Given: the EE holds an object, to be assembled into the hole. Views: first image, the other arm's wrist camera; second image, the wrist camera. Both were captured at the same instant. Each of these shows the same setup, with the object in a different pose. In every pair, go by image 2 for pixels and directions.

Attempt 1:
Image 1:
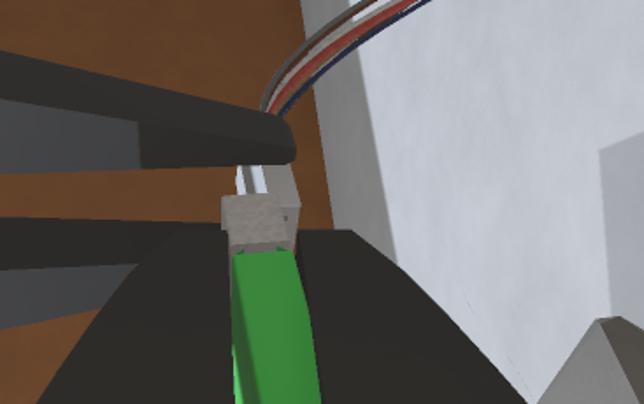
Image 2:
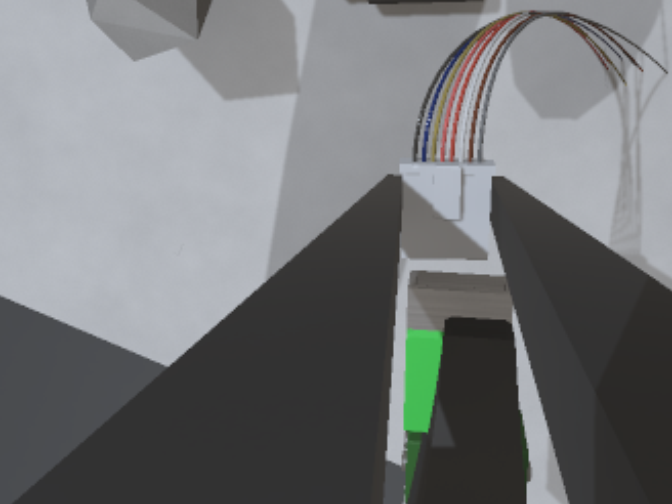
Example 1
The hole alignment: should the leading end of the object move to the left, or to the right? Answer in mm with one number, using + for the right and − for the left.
3.9

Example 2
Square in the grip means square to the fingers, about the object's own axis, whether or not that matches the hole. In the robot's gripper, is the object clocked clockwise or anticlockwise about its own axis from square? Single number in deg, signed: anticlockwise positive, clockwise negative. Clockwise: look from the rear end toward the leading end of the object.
0.0

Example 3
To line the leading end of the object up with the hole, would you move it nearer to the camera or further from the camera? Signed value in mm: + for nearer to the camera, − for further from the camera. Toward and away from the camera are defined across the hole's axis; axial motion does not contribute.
5.2

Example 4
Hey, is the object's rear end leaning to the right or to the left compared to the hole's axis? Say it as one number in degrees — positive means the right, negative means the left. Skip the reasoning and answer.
-0.9

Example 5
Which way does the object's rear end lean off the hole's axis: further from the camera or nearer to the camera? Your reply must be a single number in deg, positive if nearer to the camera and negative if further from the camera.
-1.2

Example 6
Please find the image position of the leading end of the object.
[444, 255]

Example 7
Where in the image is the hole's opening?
[460, 281]

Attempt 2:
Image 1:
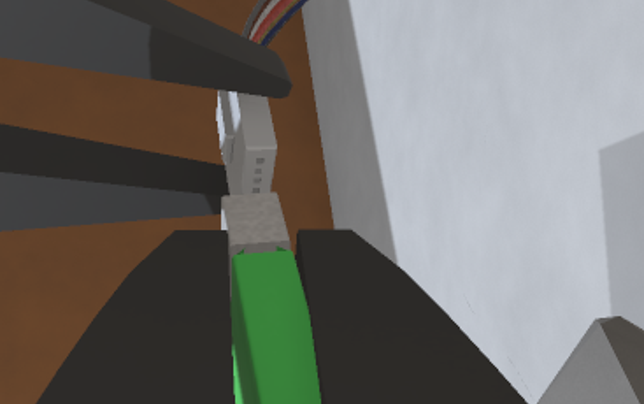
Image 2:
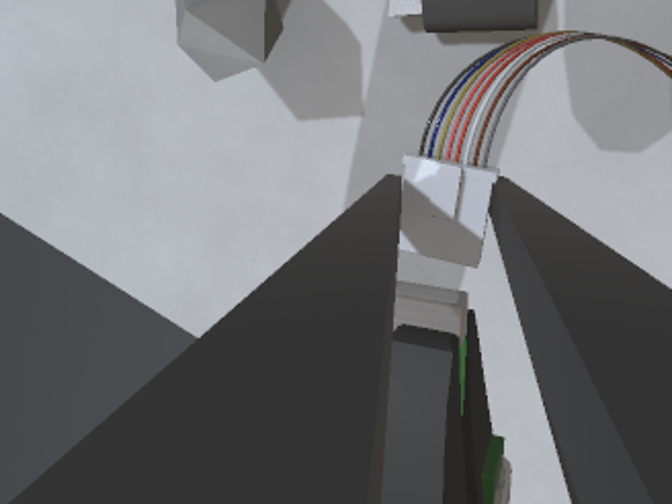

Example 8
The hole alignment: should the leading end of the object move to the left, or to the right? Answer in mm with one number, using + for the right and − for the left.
-4.3

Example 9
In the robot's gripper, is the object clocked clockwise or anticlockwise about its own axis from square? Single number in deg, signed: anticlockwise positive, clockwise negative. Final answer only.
-14.1

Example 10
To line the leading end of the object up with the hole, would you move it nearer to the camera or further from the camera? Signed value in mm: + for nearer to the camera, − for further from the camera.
1.2

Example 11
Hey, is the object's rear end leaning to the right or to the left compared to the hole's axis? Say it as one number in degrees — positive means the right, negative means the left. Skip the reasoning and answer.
6.5

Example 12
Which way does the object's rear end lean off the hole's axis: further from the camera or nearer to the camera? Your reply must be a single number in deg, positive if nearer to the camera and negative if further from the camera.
0.2

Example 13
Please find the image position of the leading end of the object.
[437, 255]

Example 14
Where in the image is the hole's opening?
[416, 291]

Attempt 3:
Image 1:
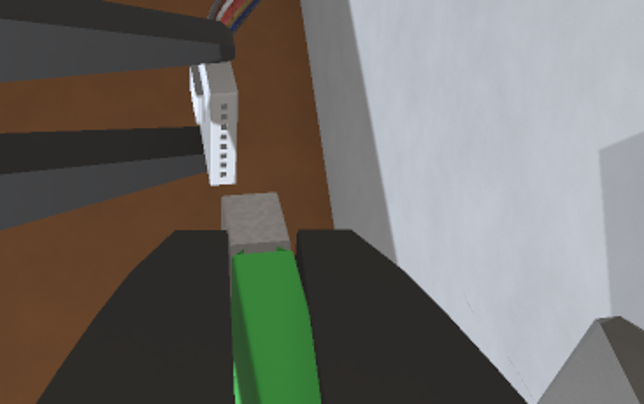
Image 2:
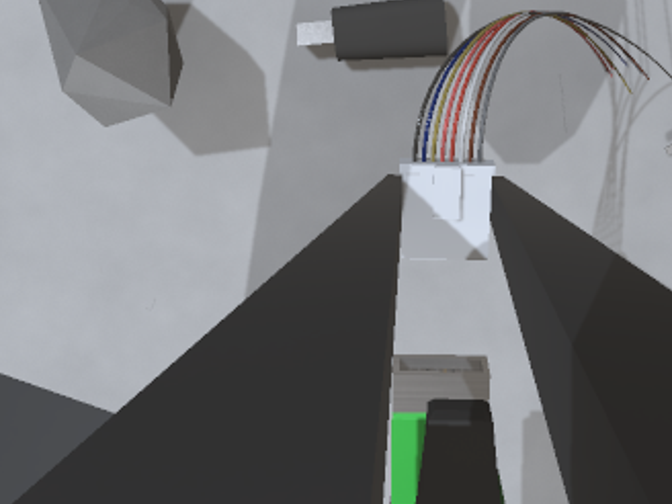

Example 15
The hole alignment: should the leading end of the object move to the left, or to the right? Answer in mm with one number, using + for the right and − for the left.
0.0

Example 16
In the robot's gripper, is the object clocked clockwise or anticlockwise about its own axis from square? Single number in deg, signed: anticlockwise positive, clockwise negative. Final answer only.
0.0

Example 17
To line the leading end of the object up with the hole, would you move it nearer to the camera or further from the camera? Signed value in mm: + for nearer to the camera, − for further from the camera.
0.0

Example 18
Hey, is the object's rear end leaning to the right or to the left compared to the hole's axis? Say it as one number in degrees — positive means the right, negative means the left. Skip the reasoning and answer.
0.0

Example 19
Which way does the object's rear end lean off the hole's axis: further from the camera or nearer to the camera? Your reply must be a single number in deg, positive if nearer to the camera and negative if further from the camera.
0.0

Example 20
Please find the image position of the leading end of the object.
[444, 255]

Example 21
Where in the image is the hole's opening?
[440, 364]

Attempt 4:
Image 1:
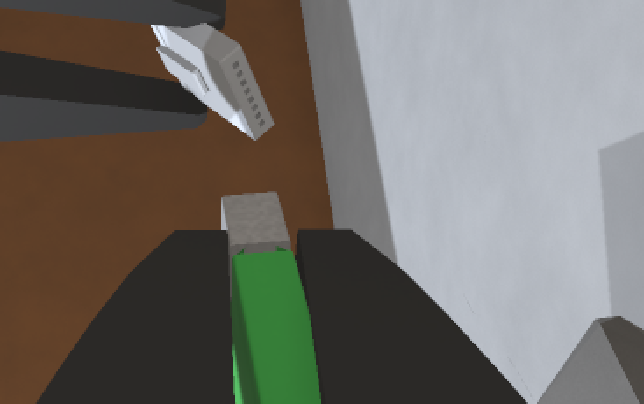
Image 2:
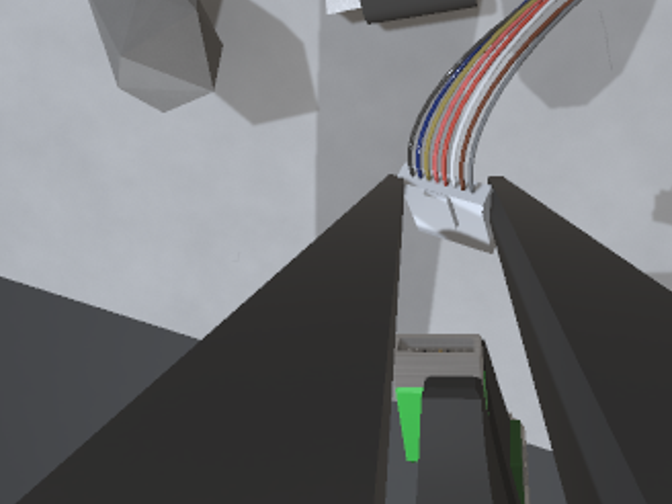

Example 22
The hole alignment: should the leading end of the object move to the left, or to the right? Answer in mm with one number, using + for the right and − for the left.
-8.6

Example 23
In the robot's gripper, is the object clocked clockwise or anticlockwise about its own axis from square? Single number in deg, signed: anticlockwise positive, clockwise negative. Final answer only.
-25.2

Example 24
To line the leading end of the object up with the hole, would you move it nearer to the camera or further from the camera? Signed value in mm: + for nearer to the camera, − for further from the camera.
3.0

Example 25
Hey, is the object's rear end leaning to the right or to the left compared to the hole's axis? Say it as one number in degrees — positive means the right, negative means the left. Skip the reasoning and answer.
-7.3

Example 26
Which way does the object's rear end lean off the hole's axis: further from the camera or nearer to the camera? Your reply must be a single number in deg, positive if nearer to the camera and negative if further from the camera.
27.9

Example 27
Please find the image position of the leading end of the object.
[458, 234]

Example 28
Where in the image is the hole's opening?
[435, 345]

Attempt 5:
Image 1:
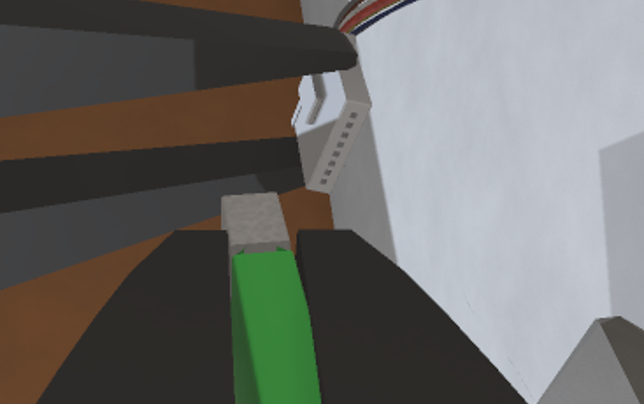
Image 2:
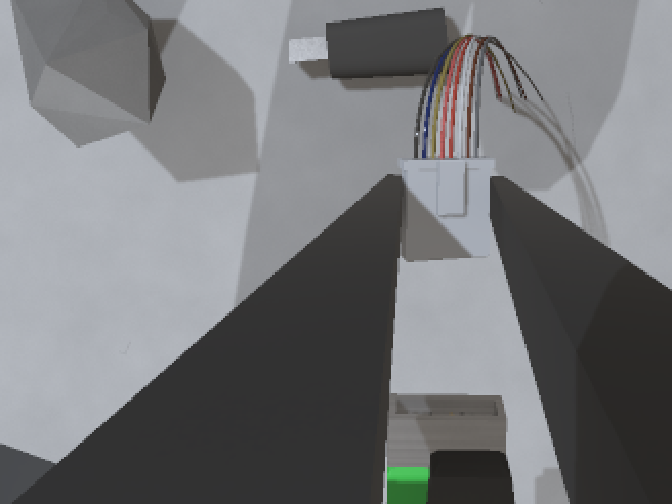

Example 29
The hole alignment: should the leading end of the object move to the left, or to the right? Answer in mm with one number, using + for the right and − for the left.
1.0

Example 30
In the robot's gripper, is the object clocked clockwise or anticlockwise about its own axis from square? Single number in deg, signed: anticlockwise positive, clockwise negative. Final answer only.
15.7

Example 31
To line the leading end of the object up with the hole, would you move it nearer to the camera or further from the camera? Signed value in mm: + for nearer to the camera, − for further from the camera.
18.4

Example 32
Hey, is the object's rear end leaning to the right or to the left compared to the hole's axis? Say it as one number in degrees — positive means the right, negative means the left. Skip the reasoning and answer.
-0.5

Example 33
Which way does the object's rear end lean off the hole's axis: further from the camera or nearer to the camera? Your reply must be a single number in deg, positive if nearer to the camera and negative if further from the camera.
-5.0

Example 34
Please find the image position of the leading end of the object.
[445, 256]

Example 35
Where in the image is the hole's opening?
[446, 406]
